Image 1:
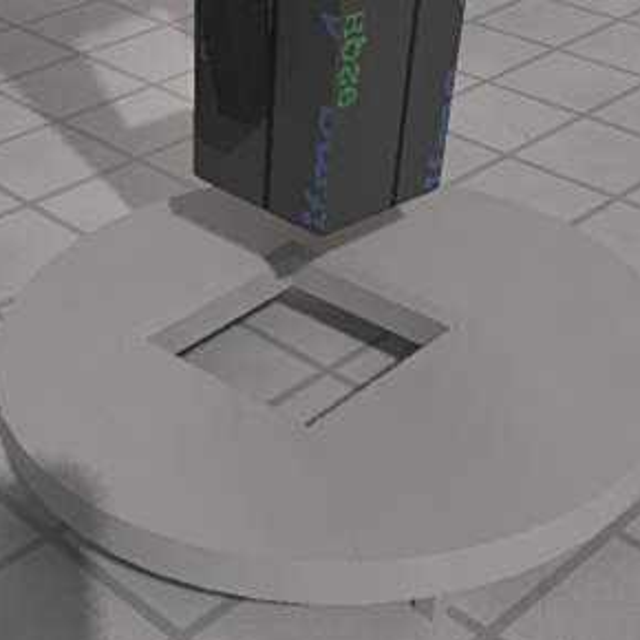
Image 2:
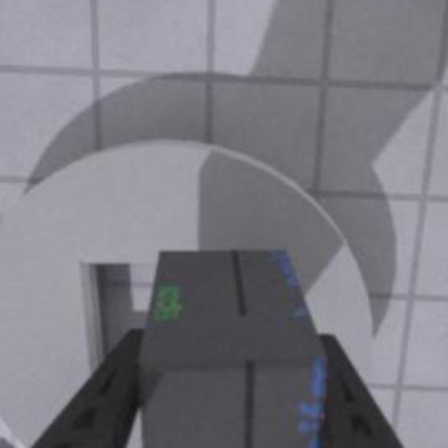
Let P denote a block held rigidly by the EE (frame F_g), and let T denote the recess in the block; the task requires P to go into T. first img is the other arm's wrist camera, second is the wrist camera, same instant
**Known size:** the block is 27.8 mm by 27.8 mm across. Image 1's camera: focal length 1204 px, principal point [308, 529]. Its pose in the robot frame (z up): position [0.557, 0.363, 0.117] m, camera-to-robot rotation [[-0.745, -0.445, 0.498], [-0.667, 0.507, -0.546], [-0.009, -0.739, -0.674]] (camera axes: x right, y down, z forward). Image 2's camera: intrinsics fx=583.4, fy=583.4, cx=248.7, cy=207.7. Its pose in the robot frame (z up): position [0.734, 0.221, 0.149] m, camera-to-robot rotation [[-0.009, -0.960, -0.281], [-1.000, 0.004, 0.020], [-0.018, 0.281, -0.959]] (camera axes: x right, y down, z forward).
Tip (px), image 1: [316, 186]
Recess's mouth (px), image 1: [298, 324]
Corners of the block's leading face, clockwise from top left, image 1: [201, 180], [313, 142], [430, 192], [320, 237]
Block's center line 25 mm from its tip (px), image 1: [328, 23]
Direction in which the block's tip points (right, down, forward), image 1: [-0.07, 0.77, 0.63]
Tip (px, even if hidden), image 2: [222, 305]
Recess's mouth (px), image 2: [157, 327]
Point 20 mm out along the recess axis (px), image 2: [142, 370]
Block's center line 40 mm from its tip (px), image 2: [231, 418]
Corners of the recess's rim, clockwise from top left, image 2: [86, 265], [221, 265], [224, 384], [97, 384]
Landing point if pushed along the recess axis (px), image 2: [225, 283]
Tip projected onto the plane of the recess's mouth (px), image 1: [317, 254]
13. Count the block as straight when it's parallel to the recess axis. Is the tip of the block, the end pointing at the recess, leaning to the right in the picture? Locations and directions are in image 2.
No
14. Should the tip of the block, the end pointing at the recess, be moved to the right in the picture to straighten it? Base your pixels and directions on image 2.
Yes
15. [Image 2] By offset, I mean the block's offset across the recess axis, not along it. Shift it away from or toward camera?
Away
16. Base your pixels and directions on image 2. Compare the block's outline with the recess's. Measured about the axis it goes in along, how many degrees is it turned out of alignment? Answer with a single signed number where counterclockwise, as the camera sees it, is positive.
-2 degrees
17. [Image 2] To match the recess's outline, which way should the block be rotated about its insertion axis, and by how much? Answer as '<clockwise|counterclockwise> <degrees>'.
counterclockwise 2
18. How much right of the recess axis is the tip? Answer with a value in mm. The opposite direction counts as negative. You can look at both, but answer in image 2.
14
